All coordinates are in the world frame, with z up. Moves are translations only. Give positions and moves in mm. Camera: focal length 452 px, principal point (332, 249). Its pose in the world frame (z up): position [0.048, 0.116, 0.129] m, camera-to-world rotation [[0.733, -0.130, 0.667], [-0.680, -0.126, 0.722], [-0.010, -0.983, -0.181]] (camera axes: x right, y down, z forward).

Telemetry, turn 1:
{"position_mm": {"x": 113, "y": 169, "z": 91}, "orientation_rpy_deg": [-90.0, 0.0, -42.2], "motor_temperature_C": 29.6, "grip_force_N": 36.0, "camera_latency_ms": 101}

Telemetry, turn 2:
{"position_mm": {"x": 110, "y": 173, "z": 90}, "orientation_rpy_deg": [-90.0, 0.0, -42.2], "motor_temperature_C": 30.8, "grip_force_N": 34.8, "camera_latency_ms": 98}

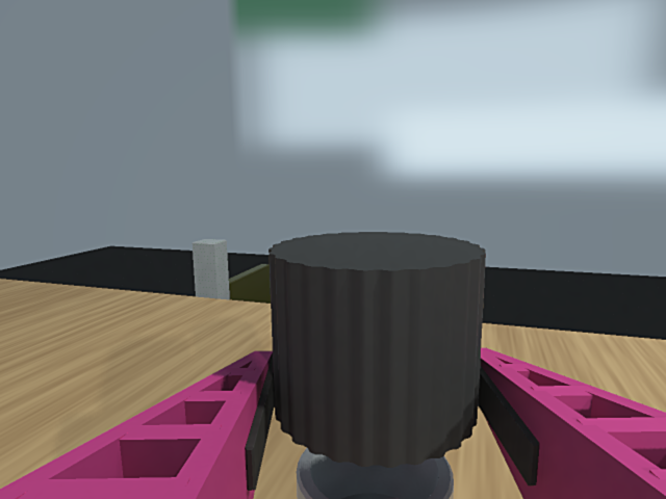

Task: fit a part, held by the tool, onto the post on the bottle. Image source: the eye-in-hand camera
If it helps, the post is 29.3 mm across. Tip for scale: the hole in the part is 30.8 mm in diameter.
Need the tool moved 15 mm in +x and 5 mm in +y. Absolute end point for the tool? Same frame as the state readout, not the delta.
{"x": 125, "y": 178, "z": 90}
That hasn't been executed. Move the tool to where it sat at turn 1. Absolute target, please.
{"x": 113, "y": 169, "z": 91}
